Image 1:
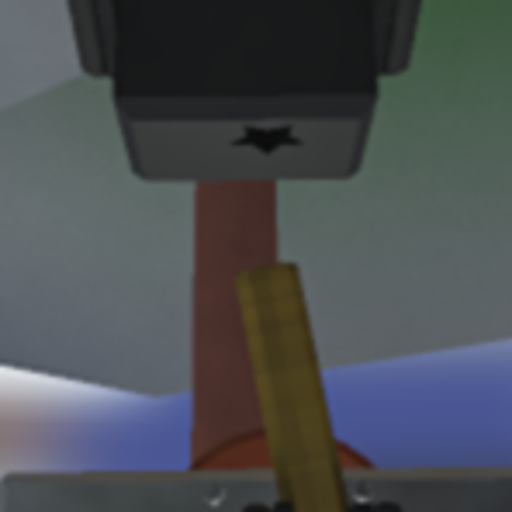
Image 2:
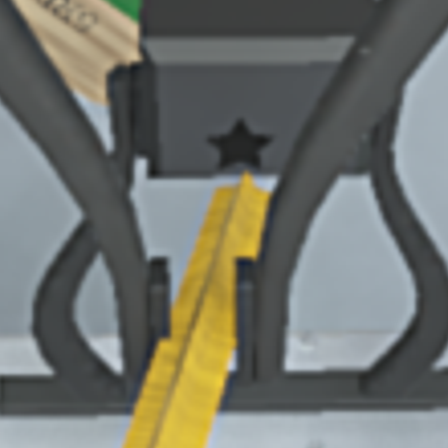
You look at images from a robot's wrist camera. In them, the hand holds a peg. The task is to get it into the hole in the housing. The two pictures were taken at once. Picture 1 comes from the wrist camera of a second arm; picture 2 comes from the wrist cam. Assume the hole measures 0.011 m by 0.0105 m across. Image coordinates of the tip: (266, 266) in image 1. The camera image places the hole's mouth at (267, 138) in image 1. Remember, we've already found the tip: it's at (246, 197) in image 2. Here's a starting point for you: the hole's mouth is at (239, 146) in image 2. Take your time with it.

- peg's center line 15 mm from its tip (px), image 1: (289, 378)
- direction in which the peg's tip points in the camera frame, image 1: [-0.20, -0.95, 0.24]
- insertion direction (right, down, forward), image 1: [-0.01, -0.89, 0.46]
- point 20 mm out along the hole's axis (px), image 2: (244, 238)
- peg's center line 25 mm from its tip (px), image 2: (215, 294)
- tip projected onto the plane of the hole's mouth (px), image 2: (242, 120)
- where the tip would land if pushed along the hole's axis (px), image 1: (264, 153)
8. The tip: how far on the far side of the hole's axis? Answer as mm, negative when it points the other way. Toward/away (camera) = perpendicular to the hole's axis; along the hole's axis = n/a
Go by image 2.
-5
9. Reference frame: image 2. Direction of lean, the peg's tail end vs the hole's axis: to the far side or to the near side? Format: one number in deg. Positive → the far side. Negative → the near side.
-14
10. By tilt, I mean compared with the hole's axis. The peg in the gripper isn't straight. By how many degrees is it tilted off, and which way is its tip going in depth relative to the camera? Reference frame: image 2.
14°, tip away from the camera
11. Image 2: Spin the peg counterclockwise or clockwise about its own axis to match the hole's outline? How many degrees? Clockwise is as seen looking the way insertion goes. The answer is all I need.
0°
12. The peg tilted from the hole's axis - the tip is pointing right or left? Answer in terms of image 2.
right
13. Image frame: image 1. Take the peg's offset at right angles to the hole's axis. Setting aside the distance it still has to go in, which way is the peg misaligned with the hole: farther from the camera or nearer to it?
Farther
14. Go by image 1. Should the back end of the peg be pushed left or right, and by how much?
Left, 11°
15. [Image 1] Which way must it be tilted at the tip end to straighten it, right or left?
right
